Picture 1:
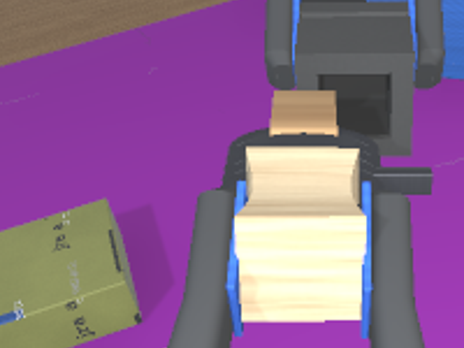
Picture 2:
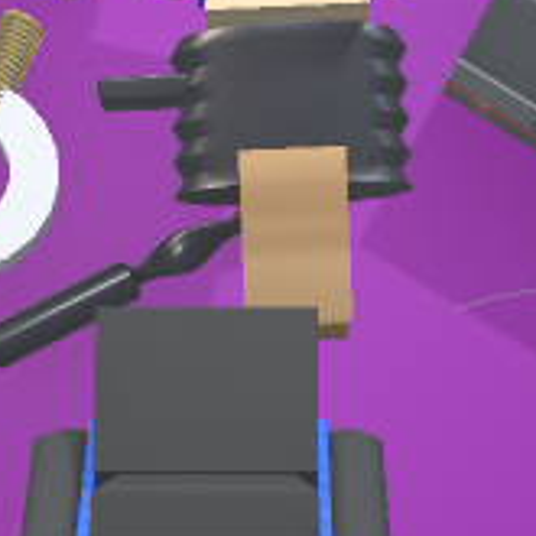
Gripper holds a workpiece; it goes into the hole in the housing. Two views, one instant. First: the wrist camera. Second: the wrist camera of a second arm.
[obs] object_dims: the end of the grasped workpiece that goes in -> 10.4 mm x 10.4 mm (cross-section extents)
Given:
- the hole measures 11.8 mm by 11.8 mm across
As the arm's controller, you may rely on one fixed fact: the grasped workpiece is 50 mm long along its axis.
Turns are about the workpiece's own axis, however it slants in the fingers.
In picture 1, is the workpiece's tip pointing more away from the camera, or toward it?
Away

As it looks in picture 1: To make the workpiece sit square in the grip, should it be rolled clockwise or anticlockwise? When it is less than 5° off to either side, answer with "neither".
neither
